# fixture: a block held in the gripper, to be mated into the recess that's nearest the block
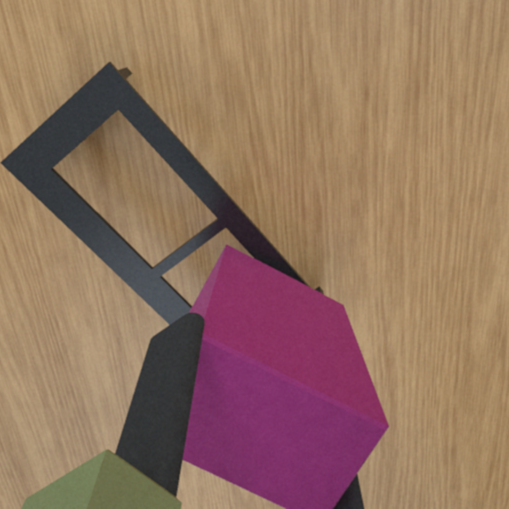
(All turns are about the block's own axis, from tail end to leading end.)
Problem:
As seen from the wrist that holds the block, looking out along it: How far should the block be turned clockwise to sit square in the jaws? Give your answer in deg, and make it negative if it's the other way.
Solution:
22
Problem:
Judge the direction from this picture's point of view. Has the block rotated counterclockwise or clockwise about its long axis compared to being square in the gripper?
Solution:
counterclockwise
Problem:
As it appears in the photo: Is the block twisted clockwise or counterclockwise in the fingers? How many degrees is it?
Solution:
22° counterclockwise
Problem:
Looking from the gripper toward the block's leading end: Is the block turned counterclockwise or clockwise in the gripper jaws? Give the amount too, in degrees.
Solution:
22° counterclockwise
